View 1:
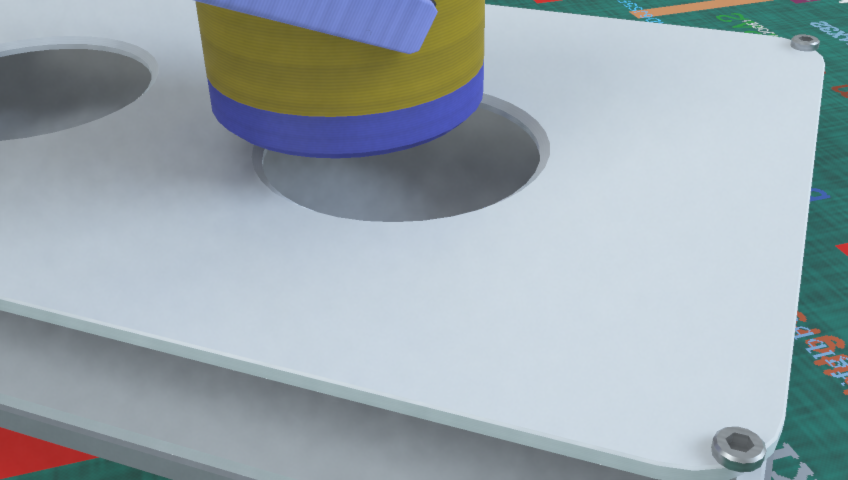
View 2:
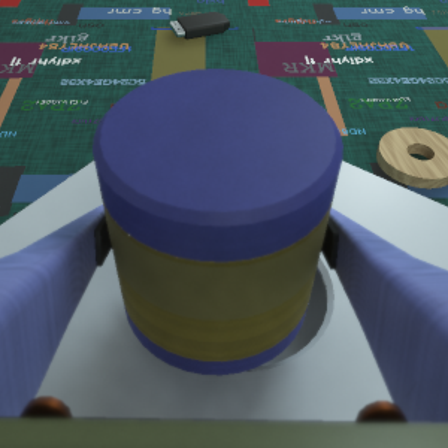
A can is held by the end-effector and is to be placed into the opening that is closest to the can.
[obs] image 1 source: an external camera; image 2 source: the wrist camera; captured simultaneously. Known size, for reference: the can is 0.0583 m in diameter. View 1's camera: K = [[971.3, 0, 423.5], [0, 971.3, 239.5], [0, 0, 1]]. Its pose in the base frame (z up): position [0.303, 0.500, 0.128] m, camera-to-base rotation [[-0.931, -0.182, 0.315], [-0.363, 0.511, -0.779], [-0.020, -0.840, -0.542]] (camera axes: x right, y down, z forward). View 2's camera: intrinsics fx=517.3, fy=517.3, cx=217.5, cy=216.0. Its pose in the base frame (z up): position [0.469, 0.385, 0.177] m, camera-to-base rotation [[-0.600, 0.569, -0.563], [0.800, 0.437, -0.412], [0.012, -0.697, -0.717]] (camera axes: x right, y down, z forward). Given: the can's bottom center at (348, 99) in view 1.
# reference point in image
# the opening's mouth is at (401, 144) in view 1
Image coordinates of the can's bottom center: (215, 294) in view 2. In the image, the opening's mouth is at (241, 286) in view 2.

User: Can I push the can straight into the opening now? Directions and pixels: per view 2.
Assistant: Not yet. Shift the can 8 mm to the right and 10 mm away from the viewer. Then slide it straight in.
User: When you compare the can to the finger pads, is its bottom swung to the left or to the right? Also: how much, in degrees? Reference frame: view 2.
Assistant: 0.0 degrees
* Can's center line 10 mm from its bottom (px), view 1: (345, 55)
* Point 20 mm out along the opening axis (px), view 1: (397, 56)
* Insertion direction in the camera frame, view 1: [0.02, 0.84, 0.54]
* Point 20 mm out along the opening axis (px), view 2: (244, 248)
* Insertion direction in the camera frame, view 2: [-0.01, 0.70, 0.72]
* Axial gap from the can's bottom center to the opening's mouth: 8 mm
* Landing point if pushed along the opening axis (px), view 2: (215, 308)
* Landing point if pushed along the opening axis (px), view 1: (350, 132)
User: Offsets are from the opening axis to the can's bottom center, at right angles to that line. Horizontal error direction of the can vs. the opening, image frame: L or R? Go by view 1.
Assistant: L
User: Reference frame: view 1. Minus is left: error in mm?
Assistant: -11 mm
